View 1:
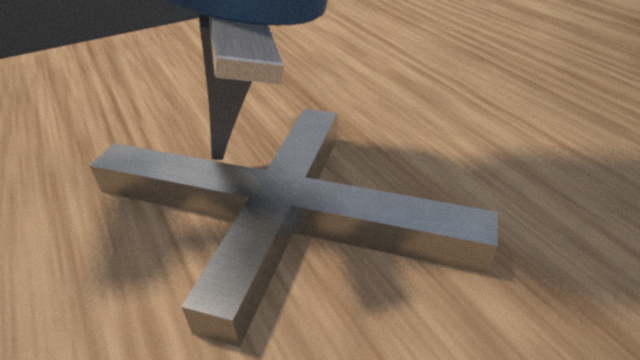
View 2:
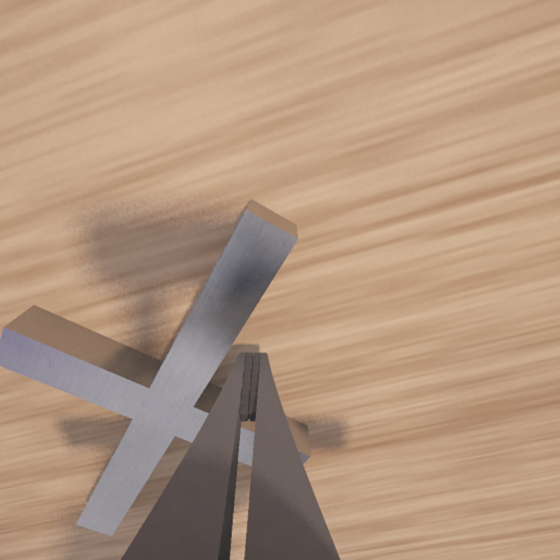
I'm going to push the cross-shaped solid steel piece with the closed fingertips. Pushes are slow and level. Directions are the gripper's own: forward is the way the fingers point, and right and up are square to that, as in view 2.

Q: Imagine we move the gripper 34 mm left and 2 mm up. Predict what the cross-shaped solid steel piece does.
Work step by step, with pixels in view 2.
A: The push goes from (253, 356) to (156, 351).
In view 2, it goes mostly left.
The center of mass is at (168, 398). Projected to the push's height, it's at (166, 404).
The push's line passes above the center of mass.
Pushing left, above the center of mass, turns it counterclockwise.
Answer: It slides, and turns counterclockwise by about 20° (seen from above).
